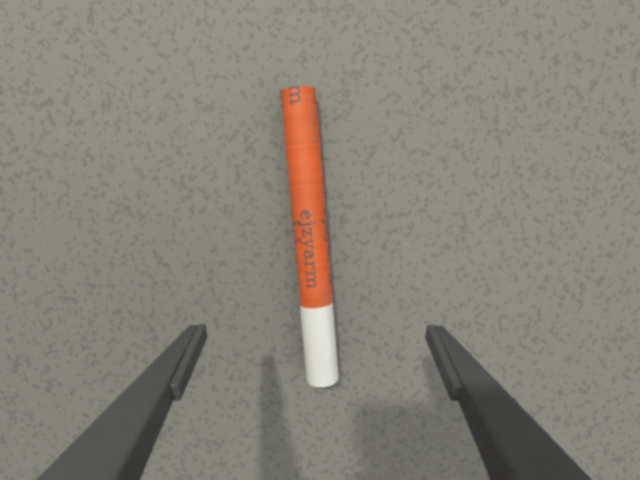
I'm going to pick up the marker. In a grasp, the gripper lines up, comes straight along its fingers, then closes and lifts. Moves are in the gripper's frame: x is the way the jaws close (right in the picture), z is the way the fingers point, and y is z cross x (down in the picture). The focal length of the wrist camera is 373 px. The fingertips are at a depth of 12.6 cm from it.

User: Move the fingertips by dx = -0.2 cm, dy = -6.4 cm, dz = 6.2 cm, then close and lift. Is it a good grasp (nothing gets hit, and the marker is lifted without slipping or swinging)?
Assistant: No

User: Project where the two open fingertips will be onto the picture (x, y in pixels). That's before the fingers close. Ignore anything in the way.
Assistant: (223, 113) and (399, 115)
